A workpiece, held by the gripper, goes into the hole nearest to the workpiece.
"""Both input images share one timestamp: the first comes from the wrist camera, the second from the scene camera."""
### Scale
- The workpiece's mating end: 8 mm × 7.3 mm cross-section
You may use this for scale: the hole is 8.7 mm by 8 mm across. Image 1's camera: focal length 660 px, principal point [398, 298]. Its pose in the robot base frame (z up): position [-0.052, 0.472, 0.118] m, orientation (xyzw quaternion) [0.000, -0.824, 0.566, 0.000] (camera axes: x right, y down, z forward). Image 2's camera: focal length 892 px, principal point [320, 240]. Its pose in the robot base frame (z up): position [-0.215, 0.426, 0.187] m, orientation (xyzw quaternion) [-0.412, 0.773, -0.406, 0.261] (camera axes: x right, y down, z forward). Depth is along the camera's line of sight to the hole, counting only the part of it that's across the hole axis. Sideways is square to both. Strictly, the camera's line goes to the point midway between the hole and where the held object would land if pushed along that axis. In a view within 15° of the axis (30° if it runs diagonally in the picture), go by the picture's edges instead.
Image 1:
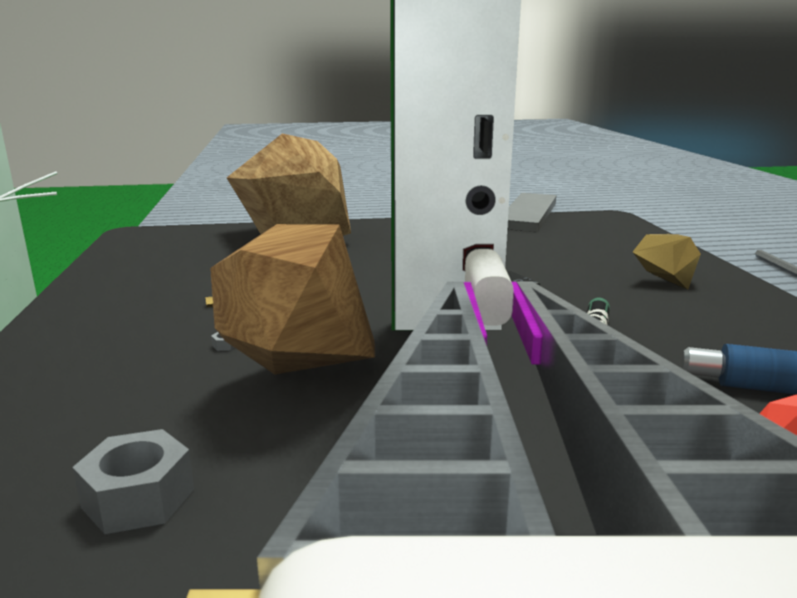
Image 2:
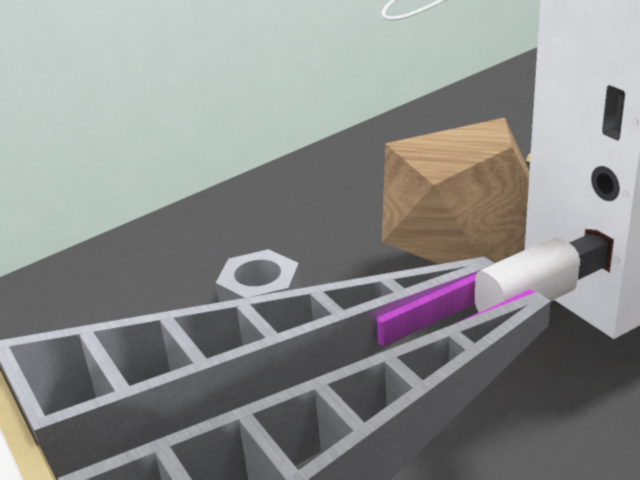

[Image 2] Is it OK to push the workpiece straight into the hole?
Yes. It's lined up and straight, so push it straight in.
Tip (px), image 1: [478, 259]
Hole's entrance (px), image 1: [477, 259]
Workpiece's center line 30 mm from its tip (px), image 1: [489, 291]
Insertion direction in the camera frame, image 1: [0.00, -0.36, 0.93]
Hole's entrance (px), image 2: [597, 248]
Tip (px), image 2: [597, 248]
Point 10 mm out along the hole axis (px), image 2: [570, 260]
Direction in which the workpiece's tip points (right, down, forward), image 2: [0.85, -0.33, 0.41]
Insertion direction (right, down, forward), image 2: [0.85, -0.33, 0.41]
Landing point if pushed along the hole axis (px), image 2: [597, 248]
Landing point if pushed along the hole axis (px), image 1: [477, 259]
